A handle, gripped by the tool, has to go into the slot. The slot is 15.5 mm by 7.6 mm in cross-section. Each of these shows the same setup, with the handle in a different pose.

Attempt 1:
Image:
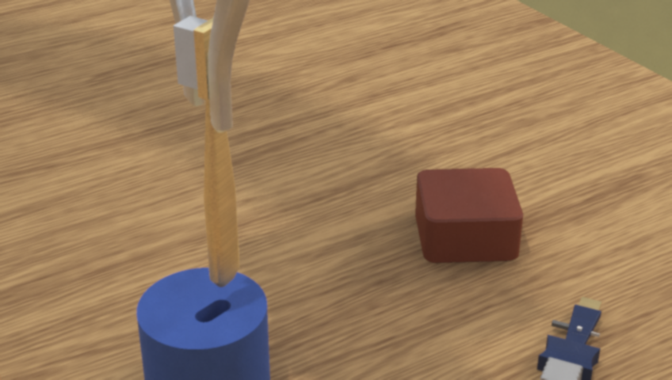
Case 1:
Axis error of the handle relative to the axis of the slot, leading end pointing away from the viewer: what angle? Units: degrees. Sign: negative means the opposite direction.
0.0

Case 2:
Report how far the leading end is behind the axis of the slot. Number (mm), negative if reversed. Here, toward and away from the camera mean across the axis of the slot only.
4
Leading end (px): [225, 280]
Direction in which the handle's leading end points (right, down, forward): [0.00, 0.84, 0.54]

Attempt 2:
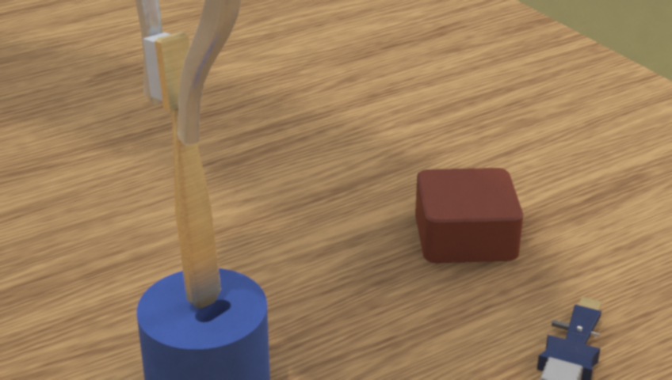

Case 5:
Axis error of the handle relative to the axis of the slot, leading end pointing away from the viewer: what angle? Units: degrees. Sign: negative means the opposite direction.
-9.2

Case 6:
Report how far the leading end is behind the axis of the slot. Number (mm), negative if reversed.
4
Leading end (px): [205, 303]
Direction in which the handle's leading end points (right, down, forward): [0.06, 0.91, 0.40]
